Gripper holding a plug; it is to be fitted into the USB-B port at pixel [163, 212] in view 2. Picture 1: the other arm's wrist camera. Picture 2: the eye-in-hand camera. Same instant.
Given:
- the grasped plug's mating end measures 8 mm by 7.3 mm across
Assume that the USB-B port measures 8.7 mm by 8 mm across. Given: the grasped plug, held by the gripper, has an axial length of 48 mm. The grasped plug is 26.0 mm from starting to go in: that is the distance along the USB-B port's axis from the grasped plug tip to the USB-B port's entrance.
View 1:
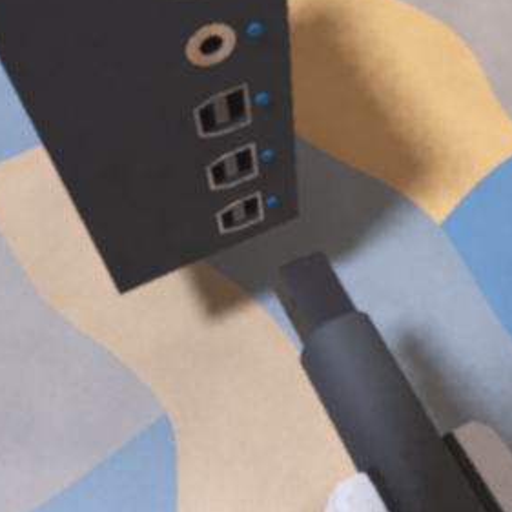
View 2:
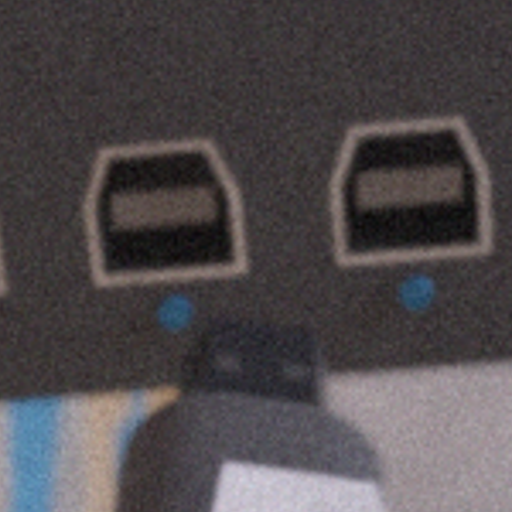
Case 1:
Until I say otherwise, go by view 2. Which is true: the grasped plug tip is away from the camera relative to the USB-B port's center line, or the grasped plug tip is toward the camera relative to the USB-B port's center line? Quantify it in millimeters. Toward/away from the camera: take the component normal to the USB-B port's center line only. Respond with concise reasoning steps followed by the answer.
View 2: tip at (253, 382), USB-B port at (163, 212)
View 1: tip at (296, 270), USB-B port at (232, 168)
Let g be the gap along the axis, d the offset away from view 2's camera, and s the offset to the right in view 2
s ≈ 5.9 mm
In view 2 it looks 8.4 mm out along the axis: 0.38 g + 0.93 d - 0.04 s = 8.4
In view 1 it looks 18.4 mm out along the axis: 0.83 g + 0.2 d - 0.52 s = 18.4
Solving: g = 26.2 mm, d = -1.4 mm
=> 1.4 mm toward
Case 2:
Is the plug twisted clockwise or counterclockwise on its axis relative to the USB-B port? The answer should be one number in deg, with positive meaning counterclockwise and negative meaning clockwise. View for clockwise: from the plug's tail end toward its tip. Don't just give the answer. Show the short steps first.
Across its tip, its midline runs from (179, 372) to (326, 393)
Matched to the USB-B port, that would run from (179, 388) to (326, 376)
So it's rolled about 14° clockwise
=> -14
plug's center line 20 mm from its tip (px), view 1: (358, 382)
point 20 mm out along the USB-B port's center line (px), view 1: (282, 258)
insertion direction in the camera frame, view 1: [-0.46, -0.76, 0.47]
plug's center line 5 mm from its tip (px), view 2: (251, 424)
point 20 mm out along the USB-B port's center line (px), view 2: (147, 348)
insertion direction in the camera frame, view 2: [0.03, -0.55, 0.84]
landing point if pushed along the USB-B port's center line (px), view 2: (258, 200)
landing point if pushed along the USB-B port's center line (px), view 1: (227, 149)
